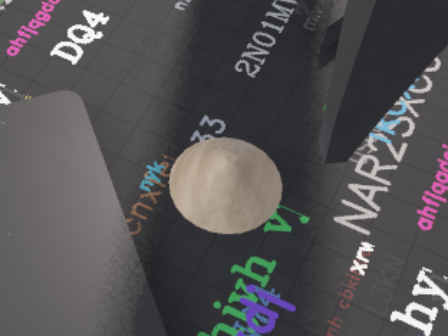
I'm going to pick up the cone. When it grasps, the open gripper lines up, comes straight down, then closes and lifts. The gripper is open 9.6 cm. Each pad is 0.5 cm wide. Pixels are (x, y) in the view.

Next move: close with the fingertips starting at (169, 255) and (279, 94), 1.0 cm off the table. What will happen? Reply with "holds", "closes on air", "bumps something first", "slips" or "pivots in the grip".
slips
